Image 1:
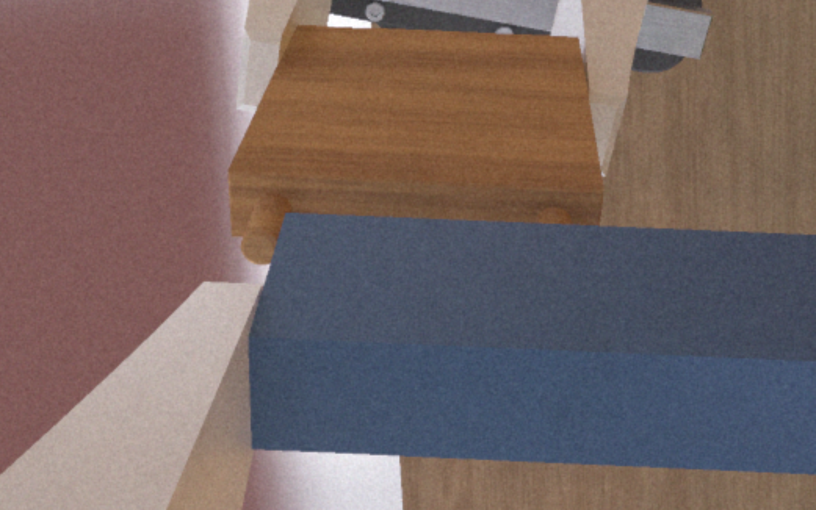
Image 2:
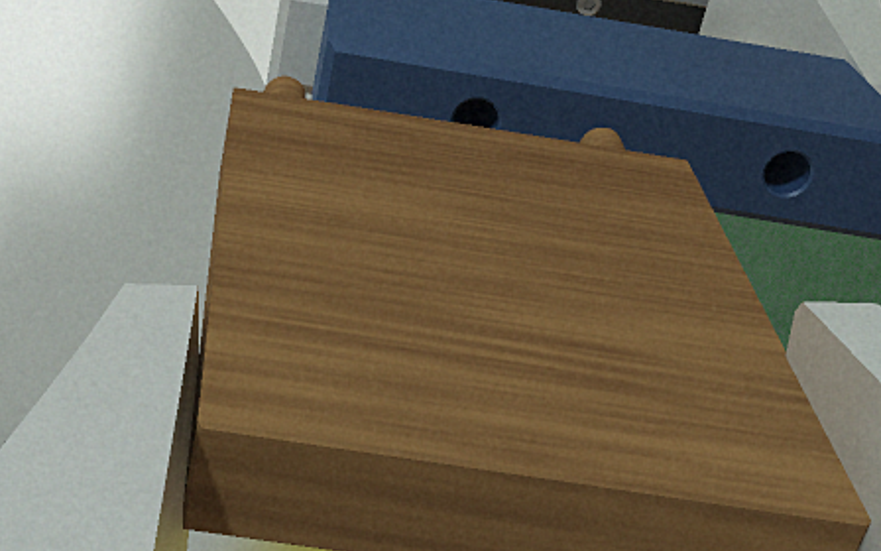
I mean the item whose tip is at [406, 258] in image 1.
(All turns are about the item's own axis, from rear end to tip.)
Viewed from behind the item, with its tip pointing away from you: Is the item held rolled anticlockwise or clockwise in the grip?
Clockwise
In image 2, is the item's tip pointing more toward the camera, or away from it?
Away
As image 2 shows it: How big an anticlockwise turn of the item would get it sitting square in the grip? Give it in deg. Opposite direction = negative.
+8
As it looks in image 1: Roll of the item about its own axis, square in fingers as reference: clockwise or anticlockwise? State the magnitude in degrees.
Anticlockwise, 8°
